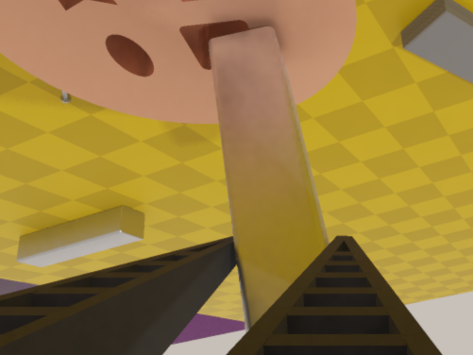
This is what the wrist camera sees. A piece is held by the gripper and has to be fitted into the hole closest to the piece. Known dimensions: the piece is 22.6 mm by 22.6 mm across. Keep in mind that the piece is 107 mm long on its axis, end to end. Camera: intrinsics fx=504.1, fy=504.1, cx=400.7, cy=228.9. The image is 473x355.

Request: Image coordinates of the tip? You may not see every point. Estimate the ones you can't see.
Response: (249, 58)
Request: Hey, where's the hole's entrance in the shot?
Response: (223, 46)
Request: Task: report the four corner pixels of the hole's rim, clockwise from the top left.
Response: (176, 26), (245, 19), (264, 63), (203, 70)
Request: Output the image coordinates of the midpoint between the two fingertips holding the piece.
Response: (292, 242)
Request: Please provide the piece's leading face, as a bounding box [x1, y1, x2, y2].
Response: [208, 25, 286, 88]
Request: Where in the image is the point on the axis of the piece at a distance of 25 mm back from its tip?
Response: (259, 106)
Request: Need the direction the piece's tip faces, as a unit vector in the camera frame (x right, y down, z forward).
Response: [-0.28, -0.82, 0.51]
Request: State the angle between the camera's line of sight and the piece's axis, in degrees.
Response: 38
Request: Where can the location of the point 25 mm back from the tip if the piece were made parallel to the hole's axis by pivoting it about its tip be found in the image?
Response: (251, 118)
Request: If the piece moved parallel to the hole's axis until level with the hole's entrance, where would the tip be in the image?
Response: (249, 47)
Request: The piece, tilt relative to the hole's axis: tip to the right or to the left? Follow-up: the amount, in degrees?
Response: 6 degrees left
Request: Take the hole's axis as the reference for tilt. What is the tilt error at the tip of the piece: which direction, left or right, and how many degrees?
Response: Left, 6°
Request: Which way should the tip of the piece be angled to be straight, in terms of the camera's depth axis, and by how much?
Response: Toward the camera, 14°
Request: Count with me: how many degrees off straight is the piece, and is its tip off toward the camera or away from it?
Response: 14 degrees, away from the camera.
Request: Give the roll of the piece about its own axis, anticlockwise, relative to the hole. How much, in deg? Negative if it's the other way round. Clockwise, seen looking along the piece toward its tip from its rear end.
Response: -1
